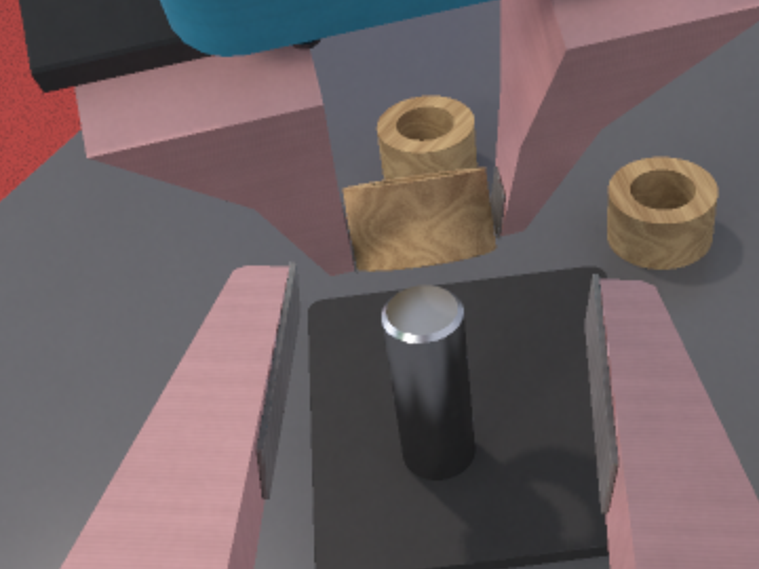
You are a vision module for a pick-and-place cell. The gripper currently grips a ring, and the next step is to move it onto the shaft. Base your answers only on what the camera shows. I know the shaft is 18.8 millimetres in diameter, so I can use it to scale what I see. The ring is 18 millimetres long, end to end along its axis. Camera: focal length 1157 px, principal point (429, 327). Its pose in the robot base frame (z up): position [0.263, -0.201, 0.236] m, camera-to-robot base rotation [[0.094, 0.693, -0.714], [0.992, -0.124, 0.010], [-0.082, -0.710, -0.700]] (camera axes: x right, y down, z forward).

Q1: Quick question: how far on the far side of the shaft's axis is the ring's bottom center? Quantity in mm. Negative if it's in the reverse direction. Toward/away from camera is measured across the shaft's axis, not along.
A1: 6.9
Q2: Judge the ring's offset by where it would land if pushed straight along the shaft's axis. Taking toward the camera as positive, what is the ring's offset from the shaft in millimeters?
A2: -6.9 mm
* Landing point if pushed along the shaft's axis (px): (429, 288)
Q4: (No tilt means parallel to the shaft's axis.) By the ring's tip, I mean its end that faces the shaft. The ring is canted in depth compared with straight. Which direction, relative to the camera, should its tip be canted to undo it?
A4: Away from the camera
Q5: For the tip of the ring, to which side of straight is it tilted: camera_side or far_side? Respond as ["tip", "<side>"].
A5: ["tip", "camera_side"]
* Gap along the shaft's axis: 9.1 mm
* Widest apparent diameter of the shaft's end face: 72 px
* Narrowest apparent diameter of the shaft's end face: 49 px
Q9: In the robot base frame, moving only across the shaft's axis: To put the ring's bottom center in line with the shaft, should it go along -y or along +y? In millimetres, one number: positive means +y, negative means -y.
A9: -2.3
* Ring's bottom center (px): (425, 258)
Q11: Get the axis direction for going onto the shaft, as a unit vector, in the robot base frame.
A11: [0.00, 0.00, -1.00]
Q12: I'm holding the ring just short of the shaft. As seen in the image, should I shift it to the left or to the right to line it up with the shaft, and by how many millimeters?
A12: To the left, 2.2 mm
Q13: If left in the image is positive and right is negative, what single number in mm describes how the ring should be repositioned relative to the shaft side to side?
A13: +2.2 mm
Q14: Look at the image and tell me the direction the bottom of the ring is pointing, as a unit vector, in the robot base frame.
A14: [0.57, 0.02, -0.82]
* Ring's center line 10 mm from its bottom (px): (419, 214)
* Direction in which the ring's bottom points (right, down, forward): [0.14, 0.98, 0.17]
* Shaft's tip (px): (421, 309)
